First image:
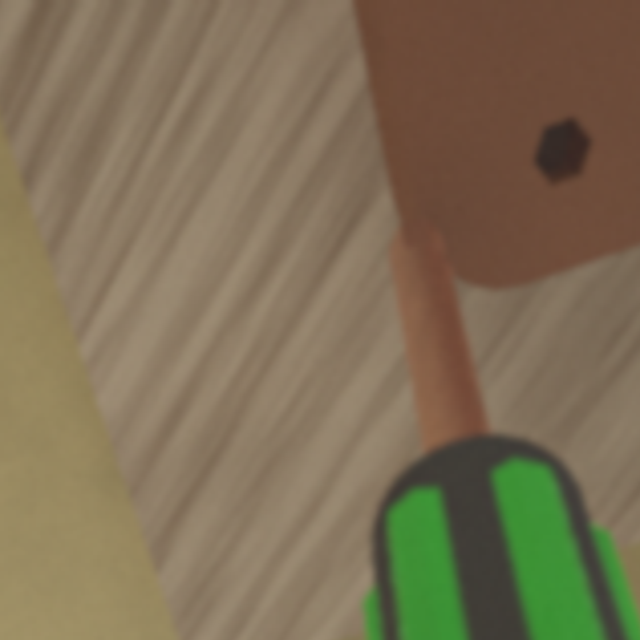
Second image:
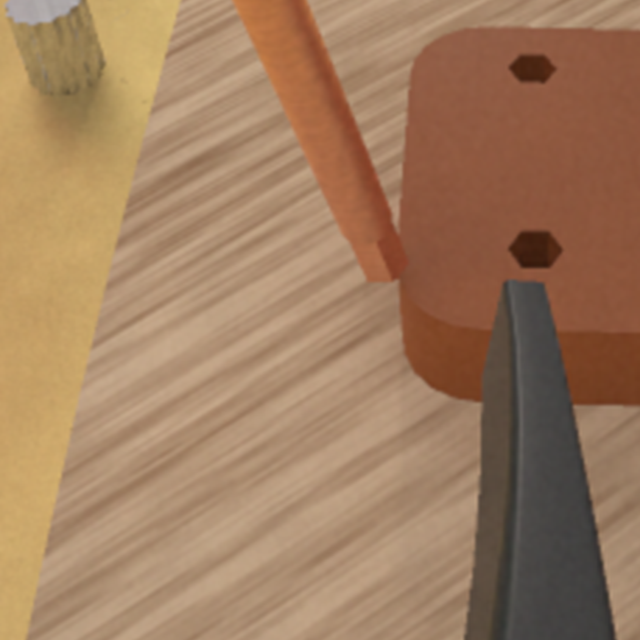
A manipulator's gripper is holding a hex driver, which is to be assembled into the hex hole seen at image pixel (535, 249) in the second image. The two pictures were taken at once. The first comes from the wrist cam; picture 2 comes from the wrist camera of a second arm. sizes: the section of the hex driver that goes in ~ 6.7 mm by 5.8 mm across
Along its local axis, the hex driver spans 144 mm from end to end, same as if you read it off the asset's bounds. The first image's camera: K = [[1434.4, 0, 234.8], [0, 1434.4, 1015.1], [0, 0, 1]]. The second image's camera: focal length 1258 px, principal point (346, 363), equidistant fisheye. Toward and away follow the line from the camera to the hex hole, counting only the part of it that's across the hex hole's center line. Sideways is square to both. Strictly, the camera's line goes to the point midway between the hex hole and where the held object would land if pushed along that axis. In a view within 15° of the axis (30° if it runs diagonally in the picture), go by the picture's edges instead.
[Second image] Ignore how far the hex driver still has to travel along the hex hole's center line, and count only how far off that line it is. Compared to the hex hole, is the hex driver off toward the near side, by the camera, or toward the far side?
Toward the near side, 3 mm.
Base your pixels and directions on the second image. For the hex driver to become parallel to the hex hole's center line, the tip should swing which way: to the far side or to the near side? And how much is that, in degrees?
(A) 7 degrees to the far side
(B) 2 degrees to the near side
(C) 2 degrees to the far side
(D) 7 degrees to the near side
D
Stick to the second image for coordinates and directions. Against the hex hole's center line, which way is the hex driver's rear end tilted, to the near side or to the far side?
Near side
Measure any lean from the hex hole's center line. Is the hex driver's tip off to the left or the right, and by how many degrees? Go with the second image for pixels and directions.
The right, 9°
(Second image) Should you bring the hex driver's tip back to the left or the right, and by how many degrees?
The left, 9°
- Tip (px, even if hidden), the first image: (415, 245)
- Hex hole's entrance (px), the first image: (562, 151)
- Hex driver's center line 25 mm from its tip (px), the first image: (432, 324)
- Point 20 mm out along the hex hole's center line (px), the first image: (615, 173)
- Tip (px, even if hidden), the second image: (384, 264)
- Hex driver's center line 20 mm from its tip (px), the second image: (345, 174)
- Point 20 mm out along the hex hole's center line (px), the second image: (541, 142)
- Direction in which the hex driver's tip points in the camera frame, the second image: [0.25, 0.46, 0.85]
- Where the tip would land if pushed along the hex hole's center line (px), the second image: (385, 270)
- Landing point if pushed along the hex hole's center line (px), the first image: (413, 243)
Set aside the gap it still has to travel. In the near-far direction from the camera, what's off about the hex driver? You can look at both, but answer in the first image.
It's too near the camera.
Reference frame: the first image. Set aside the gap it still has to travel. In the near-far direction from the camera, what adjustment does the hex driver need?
Move it farther from the camera.
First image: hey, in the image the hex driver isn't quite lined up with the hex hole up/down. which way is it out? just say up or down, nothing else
down
